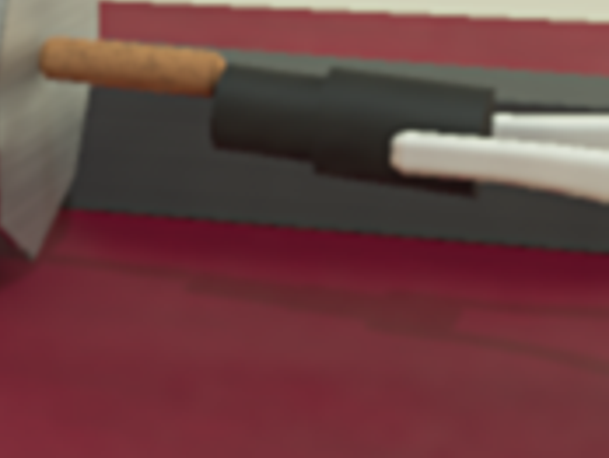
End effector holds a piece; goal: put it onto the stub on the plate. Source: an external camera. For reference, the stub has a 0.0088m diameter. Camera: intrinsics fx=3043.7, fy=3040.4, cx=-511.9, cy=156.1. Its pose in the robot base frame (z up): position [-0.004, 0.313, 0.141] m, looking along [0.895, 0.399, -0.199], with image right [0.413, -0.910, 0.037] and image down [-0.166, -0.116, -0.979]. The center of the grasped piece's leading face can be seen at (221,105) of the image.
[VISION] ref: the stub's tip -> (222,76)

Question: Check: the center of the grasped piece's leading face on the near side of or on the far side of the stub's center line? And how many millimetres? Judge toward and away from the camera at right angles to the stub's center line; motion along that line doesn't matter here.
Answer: Hard to tell from this view: somewhere between 10 mm to the near side and 6 mm to the far side. A closer look or another angle would help.
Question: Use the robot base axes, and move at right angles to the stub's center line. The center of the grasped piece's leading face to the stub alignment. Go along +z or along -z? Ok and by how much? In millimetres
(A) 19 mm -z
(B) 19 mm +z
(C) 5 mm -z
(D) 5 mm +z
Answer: D
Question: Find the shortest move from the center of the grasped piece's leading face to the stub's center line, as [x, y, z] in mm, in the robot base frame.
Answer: [1.7, 0.0, 5.5]
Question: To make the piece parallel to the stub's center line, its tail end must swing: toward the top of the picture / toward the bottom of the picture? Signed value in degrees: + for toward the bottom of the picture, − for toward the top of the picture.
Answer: -2
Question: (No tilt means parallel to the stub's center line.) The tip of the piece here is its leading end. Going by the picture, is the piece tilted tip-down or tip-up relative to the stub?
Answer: tip-up
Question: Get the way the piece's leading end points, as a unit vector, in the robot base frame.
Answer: [0.03, 1.00, 0.03]
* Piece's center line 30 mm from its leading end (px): (380,128)
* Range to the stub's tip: 60.1 cm
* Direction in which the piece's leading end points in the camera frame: [-0.90, -0.15, 0.42]
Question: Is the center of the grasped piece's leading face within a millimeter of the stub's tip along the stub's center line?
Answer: Yes
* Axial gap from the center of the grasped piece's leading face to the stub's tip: 0 mm
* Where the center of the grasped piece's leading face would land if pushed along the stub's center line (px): (218,105)
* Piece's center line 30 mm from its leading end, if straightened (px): (381,123)
